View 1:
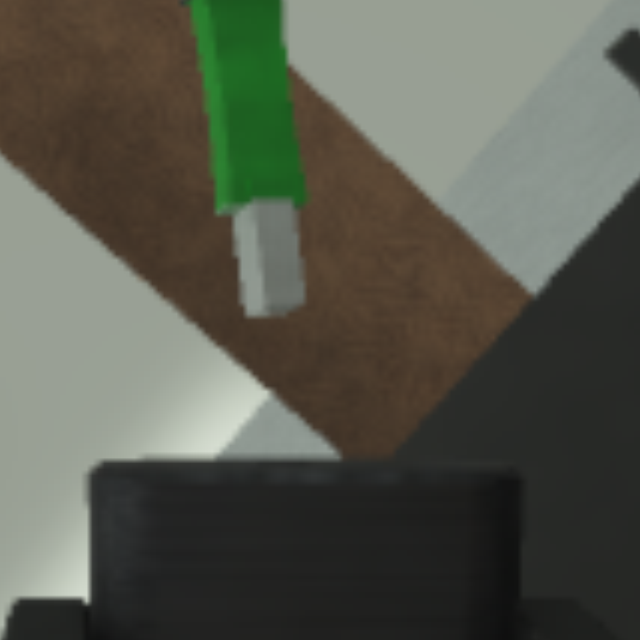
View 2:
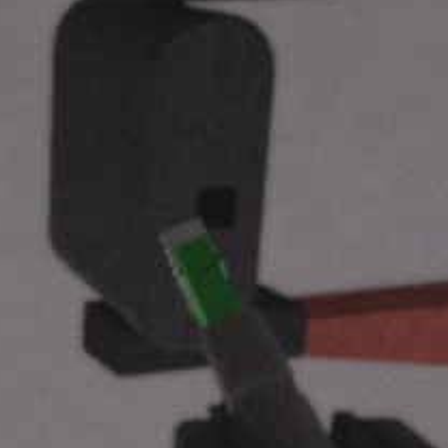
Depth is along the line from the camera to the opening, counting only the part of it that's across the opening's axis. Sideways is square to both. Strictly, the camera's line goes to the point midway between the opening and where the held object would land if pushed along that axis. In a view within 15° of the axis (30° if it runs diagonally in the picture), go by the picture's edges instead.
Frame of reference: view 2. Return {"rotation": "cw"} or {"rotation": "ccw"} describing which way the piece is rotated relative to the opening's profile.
{"rotation": "ccw"}
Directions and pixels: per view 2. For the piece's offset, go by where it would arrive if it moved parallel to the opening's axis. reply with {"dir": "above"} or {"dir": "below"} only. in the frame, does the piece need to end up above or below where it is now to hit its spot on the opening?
{"dir": "above"}
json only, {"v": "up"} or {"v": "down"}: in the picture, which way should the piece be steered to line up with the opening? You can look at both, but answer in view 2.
{"v": "up"}
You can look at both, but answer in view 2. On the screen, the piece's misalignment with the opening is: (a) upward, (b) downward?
(b) downward
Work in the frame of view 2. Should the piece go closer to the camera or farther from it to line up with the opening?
Farther
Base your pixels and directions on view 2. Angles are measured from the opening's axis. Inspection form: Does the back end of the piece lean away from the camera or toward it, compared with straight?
The back end leans 5° toward the camera.
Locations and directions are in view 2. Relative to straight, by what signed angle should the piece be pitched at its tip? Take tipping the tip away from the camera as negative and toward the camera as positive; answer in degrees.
+5°
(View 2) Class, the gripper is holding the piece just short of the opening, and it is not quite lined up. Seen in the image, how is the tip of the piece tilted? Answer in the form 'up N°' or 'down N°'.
up 12°
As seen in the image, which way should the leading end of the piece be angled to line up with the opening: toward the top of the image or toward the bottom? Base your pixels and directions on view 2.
bottom
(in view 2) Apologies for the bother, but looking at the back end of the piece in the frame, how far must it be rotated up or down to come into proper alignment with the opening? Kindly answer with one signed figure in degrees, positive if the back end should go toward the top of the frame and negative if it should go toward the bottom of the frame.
+12°
